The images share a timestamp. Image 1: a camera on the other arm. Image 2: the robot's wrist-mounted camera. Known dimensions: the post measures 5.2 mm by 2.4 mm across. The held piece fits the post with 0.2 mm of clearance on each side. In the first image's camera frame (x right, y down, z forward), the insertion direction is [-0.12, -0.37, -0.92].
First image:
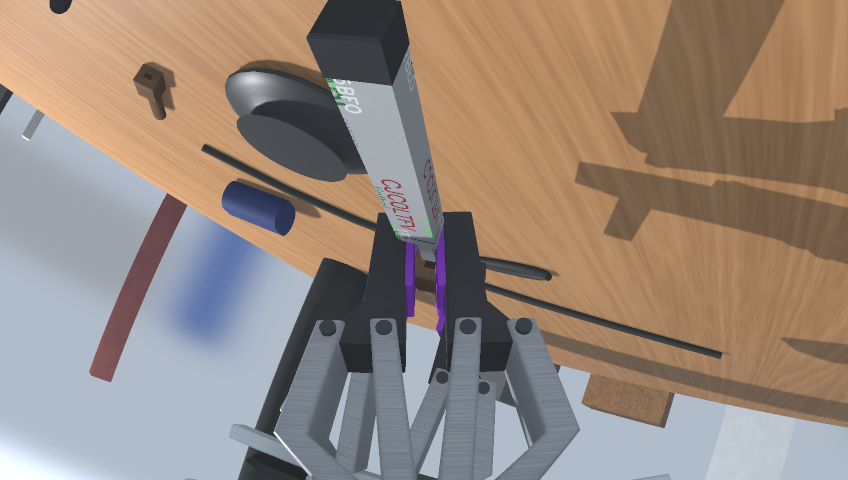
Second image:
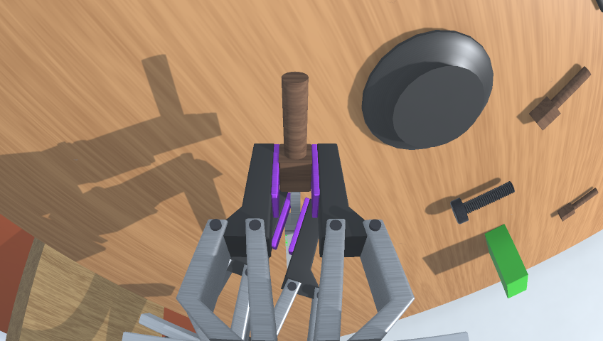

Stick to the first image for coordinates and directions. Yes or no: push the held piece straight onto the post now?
Yes. It's lined up and straight, so guide it straight on.
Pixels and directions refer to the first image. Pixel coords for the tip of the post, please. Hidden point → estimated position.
(430, 258)
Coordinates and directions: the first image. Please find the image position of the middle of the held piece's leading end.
(432, 264)
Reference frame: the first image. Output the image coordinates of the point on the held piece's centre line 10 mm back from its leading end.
(434, 272)
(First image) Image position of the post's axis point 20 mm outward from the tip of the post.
(435, 274)
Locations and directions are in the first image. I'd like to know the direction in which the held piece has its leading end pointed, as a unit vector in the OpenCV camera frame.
[-0.12, -0.37, -0.92]
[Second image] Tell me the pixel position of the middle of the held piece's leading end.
(295, 182)
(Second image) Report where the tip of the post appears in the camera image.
(295, 192)
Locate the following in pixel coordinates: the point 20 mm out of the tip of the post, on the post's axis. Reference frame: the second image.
(295, 165)
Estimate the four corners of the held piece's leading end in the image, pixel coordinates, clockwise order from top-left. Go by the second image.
(281, 173), (310, 173), (310, 192), (280, 192)
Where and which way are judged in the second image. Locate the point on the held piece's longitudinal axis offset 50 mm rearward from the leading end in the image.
(295, 100)
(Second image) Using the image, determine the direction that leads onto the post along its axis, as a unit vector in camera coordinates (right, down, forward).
[-0.01, 0.66, 0.75]
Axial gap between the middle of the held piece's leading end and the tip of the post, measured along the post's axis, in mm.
7.7 mm
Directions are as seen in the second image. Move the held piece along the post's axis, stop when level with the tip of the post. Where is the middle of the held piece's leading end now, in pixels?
(295, 192)
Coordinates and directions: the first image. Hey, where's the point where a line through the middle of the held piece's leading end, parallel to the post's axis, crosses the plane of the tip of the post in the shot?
(429, 258)
